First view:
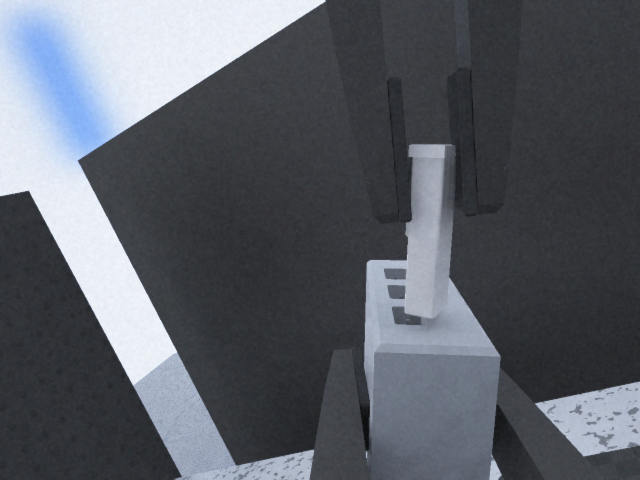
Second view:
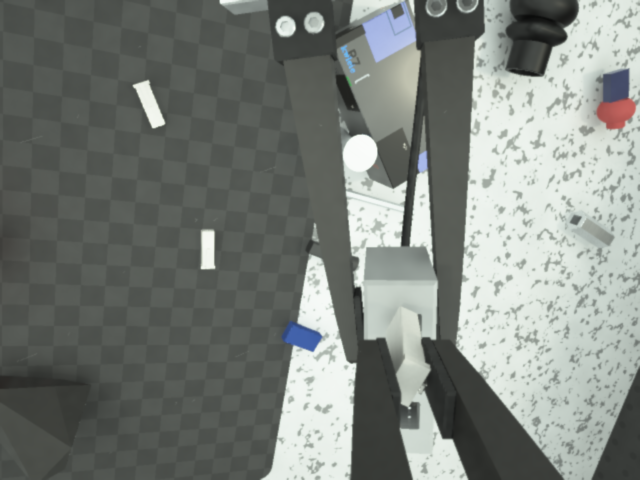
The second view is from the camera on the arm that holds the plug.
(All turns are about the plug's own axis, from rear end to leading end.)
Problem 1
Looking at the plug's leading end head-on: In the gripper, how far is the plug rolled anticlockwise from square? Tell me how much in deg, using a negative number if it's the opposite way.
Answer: 23.6
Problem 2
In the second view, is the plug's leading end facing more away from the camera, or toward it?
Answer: Away
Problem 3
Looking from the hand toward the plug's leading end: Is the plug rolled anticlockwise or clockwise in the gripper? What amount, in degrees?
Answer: 23.6° clockwise
